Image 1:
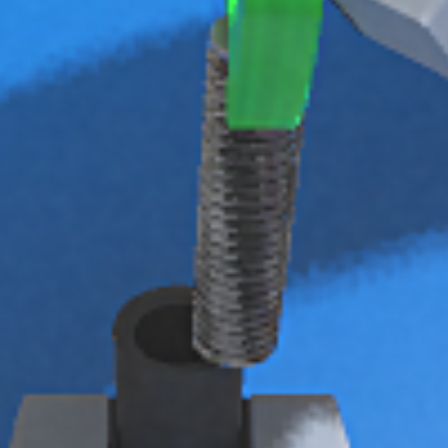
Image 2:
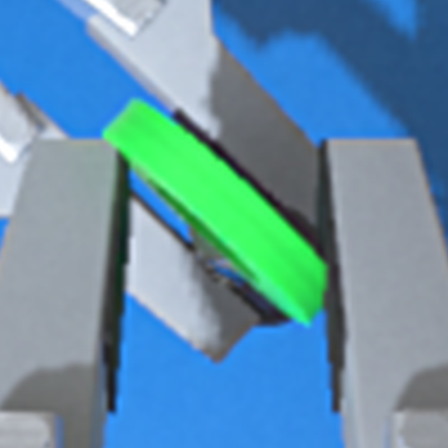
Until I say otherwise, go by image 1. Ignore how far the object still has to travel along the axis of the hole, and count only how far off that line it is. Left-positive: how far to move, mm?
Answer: 5 mm

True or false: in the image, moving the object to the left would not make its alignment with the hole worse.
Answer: True

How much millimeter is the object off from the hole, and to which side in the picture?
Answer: 5 mm to the right

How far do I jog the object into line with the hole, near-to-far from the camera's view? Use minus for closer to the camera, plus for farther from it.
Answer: +4 mm

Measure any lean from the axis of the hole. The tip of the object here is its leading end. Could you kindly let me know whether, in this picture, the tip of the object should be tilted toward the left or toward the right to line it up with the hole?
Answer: The tip should be tilted toward the right.
